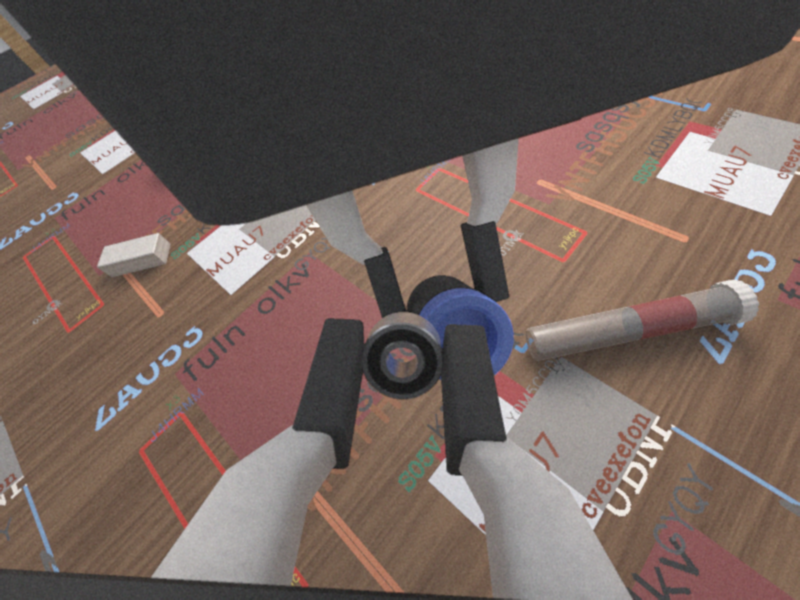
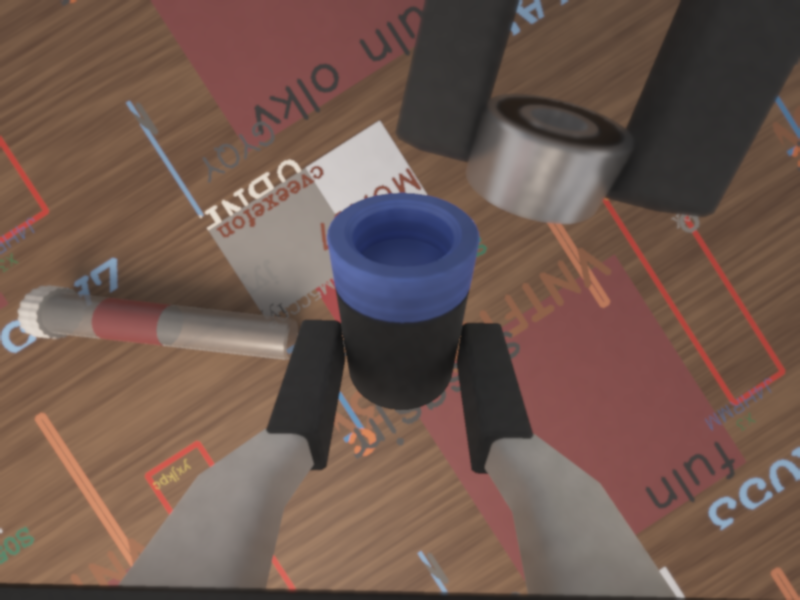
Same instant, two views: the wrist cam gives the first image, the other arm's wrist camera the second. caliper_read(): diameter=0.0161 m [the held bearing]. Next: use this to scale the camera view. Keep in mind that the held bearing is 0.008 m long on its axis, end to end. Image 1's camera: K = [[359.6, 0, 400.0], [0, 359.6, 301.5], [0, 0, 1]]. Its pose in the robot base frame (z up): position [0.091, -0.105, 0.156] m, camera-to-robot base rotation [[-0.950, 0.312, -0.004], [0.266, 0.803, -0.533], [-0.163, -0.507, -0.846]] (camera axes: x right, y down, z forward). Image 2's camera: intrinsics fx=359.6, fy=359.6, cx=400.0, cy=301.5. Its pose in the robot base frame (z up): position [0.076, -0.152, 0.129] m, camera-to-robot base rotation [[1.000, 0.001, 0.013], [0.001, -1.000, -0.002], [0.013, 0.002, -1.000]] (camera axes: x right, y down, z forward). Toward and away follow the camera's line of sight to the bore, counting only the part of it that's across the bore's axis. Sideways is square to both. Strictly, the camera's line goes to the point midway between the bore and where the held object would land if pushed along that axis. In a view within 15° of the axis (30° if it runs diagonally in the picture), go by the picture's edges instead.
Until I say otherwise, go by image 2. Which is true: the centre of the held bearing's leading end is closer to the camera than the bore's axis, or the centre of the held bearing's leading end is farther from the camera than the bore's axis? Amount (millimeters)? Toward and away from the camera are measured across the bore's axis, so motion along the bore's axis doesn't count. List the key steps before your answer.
Image 2: leading end at x=530, y=185, bore at x=403, y=229
Image 1: leading end at x=403, y=348, bore at x=467, y=341
Let g be the gap along the axis, d the offset away from image 2's camera, and s the offset to the right in image 2
s ≈ 16.4 mm
In image 2 it looks 5.5 mm out along the axis: 0.83 g + 0.55 d - 0.09 s = 5.5
In image 1 it looks -11.4 mm across the axis (right is positive): -0.53 d - 0.85 s = -11.4
Solving: g = 11.6 mm, d = -4.8 mm
=> closer, 4.8 mm

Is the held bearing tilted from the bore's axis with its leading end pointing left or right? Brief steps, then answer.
Leading end at x=530, y=185
10 mm back along its center line: x=569, y=94
If it were straight, that would be at x=557, y=93
The difference has a component of 12.8 px right
At about 10.24 px/mm, that's 12.8 / 10.24 = 1.2 mm
Its rear end leans asin(1.2 / 10) = 7° that way, so its leading end points left
=> left

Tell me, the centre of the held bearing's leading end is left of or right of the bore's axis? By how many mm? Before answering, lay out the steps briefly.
Leading end at x=530, y=185, bore at x=403, y=229
Gap along the axis ≈ 11.5 mm
Pushed straight in, it lands at x=509, y=259
Its miss has a component of 109.0 px right
Scale that way ≈ 6.66 px/mm
Offset = 109.0 / 6.66 = 16.4 mm
=> right, 16.4 mm
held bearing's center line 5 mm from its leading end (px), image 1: x=402, y=357
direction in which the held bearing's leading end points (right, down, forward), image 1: [0.05, -0.23, 0.97]
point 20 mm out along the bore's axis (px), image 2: x=405, y=87
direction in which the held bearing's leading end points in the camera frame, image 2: [-0.13, 0.69, 0.71]
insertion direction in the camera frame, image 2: [-0.01, 0.70, 0.71]
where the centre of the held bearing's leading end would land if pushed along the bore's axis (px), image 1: x=399, y=333
